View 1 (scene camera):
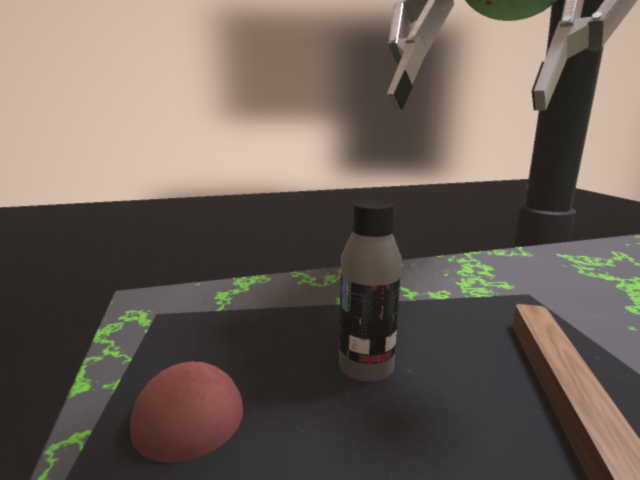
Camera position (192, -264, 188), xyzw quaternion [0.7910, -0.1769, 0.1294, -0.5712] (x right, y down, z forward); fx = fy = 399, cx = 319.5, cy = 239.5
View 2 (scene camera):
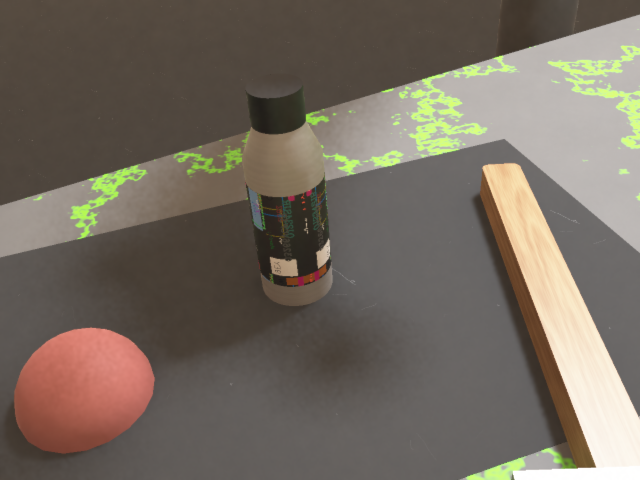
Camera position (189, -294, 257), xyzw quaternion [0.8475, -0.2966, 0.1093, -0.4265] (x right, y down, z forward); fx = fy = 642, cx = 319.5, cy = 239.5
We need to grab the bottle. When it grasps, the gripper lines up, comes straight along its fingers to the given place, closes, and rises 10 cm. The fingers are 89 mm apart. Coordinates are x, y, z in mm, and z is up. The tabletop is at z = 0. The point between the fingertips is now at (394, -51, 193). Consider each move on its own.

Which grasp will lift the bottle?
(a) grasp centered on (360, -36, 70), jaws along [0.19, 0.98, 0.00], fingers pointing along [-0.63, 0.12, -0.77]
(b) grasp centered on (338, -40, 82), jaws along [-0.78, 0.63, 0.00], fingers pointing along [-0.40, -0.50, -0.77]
(b)
